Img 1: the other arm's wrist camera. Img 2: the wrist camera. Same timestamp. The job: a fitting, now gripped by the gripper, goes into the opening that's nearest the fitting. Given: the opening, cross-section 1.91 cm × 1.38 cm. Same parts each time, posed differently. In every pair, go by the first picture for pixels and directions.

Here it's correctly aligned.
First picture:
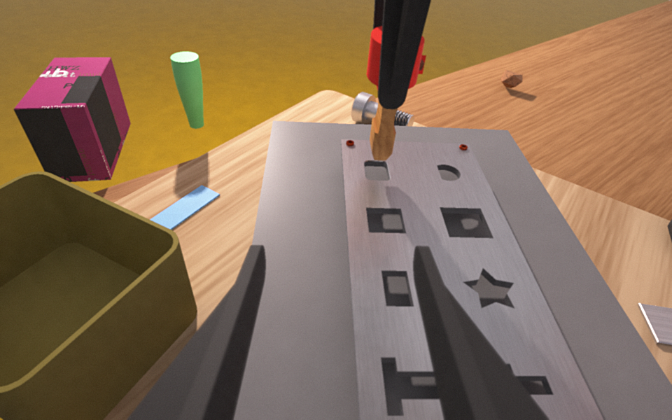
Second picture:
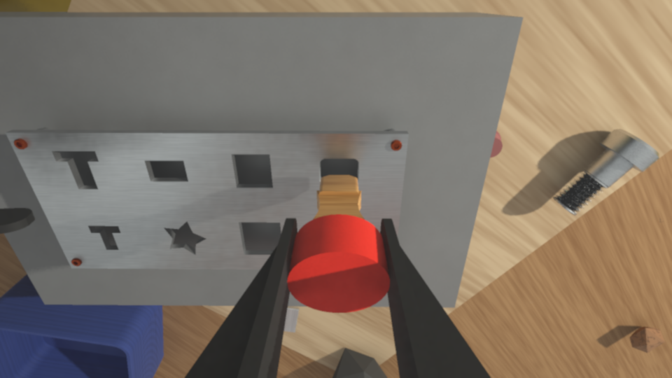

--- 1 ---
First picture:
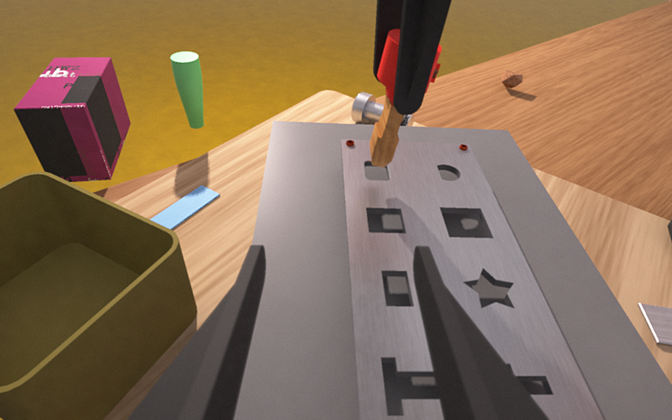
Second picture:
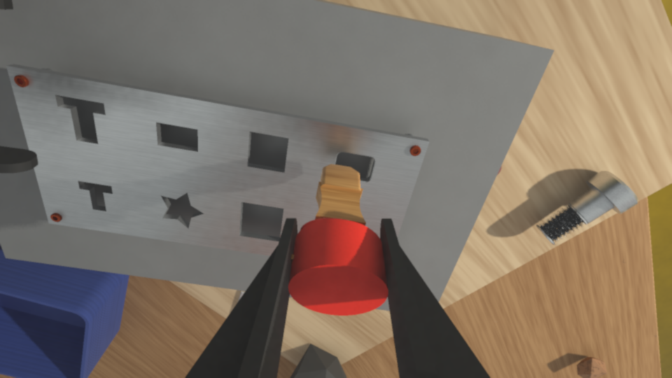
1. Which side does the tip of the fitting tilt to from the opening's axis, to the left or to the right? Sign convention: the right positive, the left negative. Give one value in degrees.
-7

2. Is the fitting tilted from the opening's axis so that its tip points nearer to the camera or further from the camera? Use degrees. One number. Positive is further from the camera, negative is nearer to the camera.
-3

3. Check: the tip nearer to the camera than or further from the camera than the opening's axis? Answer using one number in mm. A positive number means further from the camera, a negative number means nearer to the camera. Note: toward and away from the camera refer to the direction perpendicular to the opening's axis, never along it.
-8

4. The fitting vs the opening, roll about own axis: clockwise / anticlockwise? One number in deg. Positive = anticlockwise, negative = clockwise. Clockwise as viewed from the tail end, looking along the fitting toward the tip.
-1

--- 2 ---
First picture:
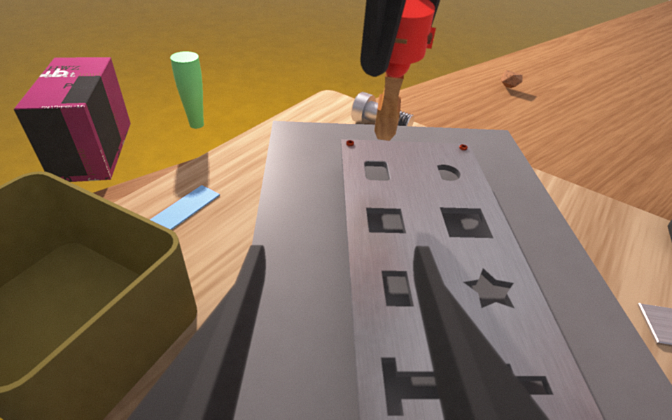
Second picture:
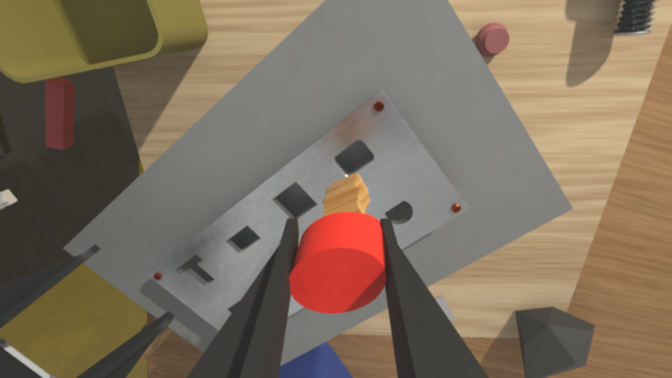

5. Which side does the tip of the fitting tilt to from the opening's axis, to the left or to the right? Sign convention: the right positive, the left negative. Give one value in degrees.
0

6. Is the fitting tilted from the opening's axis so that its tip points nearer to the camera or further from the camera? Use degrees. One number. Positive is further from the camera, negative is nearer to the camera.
3

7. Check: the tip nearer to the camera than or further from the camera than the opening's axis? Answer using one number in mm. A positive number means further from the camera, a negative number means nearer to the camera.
-3

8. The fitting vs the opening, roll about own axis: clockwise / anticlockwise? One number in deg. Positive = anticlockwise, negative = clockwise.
-10
